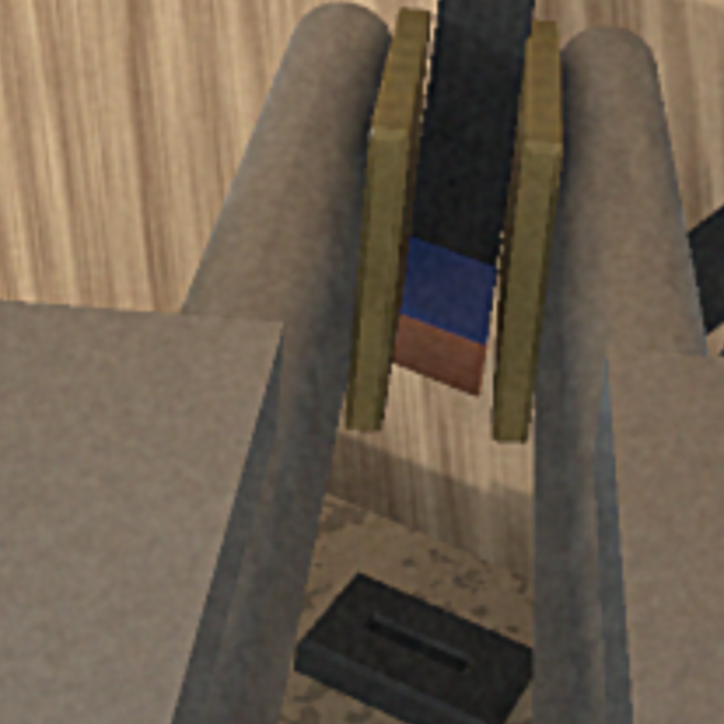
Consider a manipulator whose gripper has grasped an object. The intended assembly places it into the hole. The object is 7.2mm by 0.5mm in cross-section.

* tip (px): x=435, y=378
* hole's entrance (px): x=418, y=642
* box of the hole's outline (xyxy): [367, 616, 470, 669]
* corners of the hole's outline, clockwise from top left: x=375, y=616, x=470, y=659, x=463, y=669, x=367, y=626
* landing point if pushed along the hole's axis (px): x=406, y=596
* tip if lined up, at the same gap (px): x=448, y=416

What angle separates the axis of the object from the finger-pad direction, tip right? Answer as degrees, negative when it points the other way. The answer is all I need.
-2

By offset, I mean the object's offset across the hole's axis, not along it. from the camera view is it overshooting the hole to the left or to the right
to the left

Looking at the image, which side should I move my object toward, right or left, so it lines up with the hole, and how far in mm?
Right, 1 mm

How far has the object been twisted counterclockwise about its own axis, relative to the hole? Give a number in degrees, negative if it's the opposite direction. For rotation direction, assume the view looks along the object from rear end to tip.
-1

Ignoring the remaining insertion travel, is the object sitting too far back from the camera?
Yes.

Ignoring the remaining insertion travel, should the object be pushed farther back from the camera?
No.

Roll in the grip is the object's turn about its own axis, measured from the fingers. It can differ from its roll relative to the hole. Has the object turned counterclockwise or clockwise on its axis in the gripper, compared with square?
clockwise
